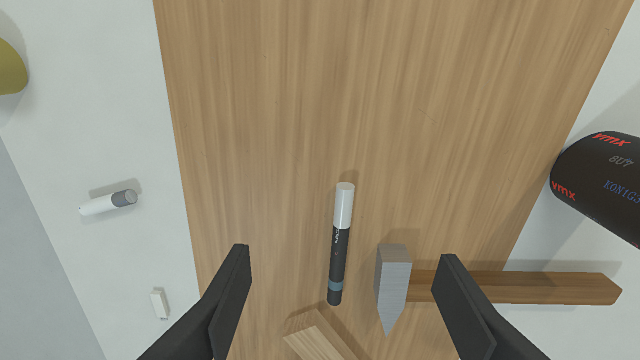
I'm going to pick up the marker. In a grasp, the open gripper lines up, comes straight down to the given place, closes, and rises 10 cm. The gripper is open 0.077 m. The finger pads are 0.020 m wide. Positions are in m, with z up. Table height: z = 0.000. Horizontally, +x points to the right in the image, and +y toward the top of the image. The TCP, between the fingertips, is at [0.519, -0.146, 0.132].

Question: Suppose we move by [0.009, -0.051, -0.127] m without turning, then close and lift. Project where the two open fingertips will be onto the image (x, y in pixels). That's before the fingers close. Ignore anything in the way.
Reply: [302, 208] and [385, 212]

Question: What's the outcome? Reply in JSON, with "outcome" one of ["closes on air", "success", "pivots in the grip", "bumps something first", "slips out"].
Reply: {"outcome": "success"}

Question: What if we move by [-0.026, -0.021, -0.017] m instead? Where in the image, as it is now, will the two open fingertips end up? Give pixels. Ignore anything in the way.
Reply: [213, 270] and [364, 277]

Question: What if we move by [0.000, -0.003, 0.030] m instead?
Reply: [227, 335] and [466, 347]

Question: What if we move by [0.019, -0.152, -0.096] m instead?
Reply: [312, 312] and [390, 316]

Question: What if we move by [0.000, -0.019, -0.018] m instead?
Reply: [264, 266] and [415, 274]

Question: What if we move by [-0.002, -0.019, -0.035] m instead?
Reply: [267, 245] and [403, 251]

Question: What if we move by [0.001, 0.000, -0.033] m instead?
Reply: [268, 219] and [414, 226]

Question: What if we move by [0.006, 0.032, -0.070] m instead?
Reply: [284, 139] and [413, 145]

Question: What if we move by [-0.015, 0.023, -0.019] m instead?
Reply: [222, 194] and [395, 201]
